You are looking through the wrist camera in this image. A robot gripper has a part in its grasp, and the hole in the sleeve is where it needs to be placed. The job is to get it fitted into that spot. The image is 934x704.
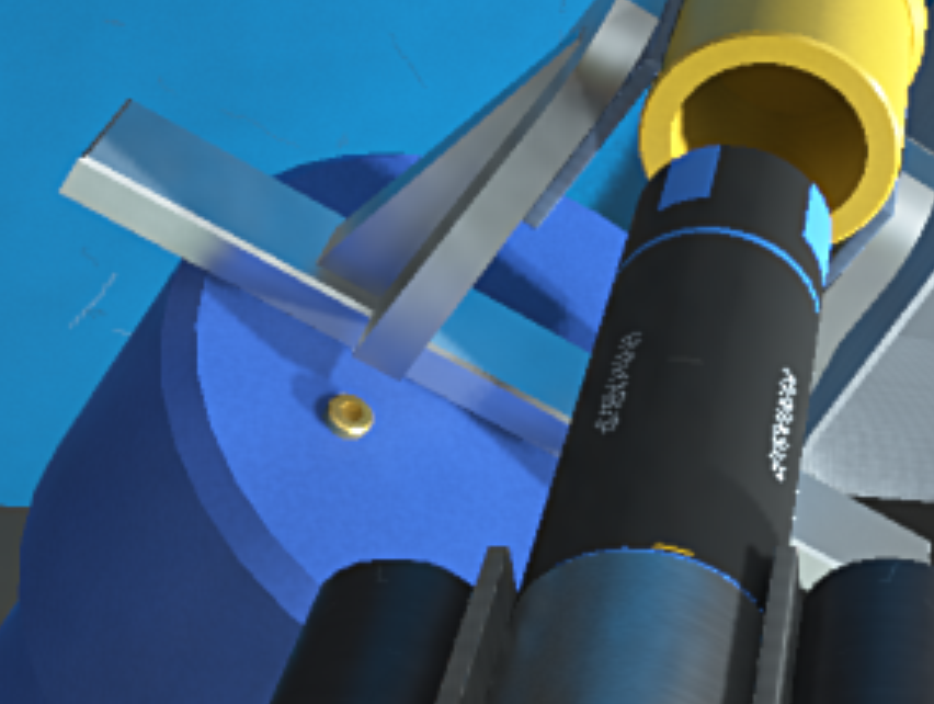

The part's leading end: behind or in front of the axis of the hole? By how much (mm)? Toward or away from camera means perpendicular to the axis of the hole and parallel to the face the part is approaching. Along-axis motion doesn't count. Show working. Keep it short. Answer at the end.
Leading end at [733, 226], hole at [769, 148]
Gap along the axis ≈ 7.6 mm
Pushed straight in, it lands at [743, 181]
Its miss has a component of 37.7 px away from the viewer
Scale that way ≈ 8.69 px/mm
Offset = 37.7 / 8.69 = 4.3 mm
=> 4.3 mm behind
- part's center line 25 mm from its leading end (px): [695, 400]
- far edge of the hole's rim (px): [752, 227]
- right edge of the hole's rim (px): [865, 167]
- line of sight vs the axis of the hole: 33°
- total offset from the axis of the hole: 4.7 mm
